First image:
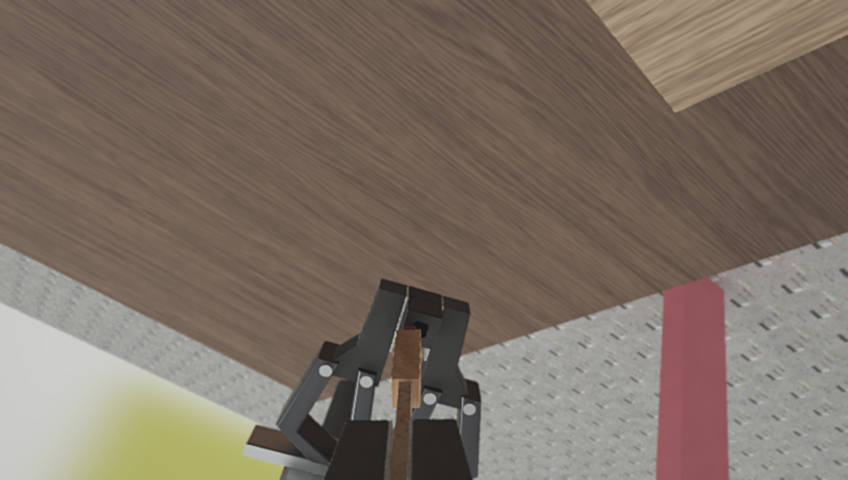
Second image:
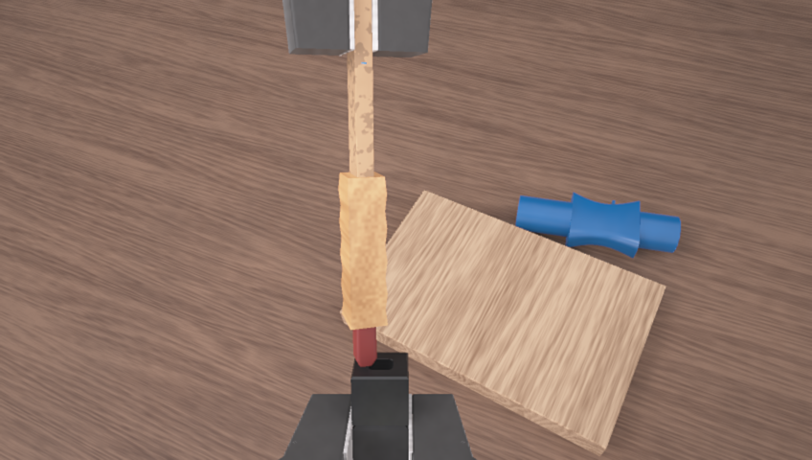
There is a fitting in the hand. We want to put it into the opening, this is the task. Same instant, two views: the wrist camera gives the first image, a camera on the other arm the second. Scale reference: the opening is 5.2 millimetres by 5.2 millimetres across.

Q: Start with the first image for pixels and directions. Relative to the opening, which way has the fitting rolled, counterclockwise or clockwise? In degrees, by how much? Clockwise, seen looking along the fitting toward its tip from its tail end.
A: 17.3° counterclockwise
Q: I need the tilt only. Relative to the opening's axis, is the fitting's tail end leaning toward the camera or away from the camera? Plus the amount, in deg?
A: 0.0°
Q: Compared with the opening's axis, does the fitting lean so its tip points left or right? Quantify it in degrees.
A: 0.0°
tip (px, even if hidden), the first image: [409, 330]
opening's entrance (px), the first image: [420, 329]
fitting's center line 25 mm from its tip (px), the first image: [407, 364]
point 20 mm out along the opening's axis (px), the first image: [419, 356]
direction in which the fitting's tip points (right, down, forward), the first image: [0.00, -0.26, 0.97]
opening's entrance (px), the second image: [380, 364]
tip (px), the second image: [365, 363]
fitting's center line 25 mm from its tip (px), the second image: [363, 253]
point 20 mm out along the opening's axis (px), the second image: [379, 277]
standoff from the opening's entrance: 1 mm
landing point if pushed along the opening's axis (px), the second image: [365, 365]
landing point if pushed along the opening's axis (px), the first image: [409, 329]
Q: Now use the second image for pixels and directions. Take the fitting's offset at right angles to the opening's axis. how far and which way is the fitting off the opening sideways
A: 3 mm left
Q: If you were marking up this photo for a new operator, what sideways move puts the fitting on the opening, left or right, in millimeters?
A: Right, 3 mm
